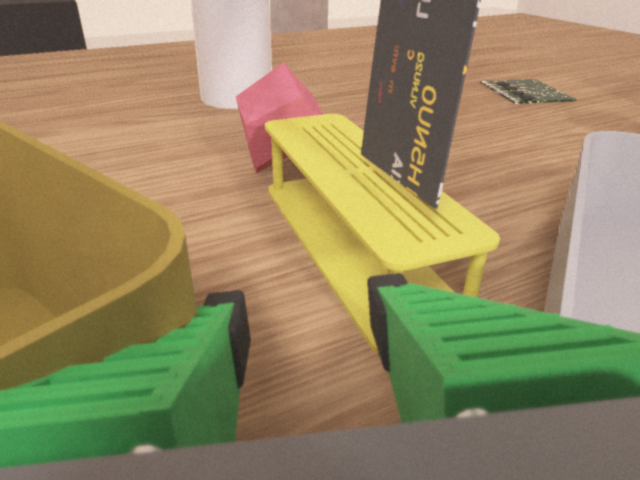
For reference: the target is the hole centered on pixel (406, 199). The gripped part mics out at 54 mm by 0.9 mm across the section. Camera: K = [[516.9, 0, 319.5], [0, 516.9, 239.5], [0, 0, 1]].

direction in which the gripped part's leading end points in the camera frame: [-0.09, 0.89, 0.44]
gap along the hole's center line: 7.7 mm
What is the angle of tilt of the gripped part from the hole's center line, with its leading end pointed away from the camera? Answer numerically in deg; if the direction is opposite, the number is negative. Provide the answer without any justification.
-6
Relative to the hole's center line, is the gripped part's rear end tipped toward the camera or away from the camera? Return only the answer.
away
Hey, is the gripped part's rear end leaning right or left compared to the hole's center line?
right
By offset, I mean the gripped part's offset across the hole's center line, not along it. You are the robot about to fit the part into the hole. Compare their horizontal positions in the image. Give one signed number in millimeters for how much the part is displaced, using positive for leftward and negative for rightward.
+4.9 mm
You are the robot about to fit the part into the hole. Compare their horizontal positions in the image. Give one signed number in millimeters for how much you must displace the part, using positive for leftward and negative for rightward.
-4.9 mm
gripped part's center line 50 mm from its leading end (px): (419, 24)
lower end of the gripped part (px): (394, 178)
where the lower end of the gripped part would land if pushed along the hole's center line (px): (392, 198)
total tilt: 7°
